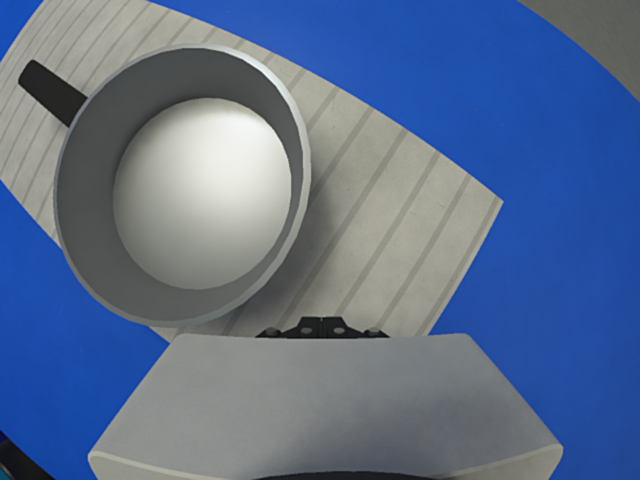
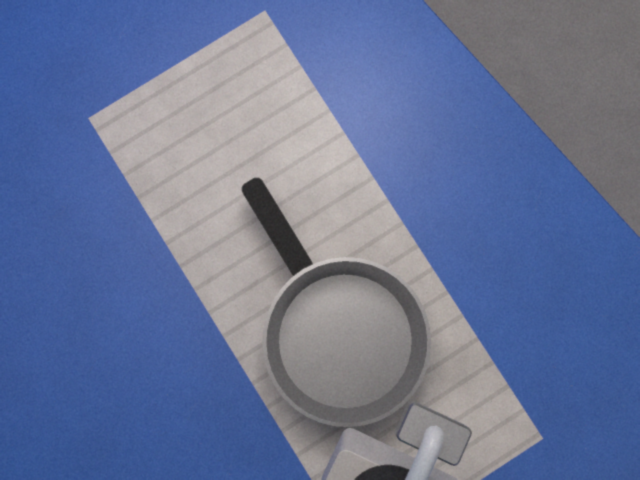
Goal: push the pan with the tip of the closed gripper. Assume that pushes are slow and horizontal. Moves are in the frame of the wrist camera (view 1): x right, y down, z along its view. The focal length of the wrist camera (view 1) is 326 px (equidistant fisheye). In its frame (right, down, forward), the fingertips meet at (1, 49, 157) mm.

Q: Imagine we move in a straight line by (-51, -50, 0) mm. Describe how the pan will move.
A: It slides along with almost no turn.
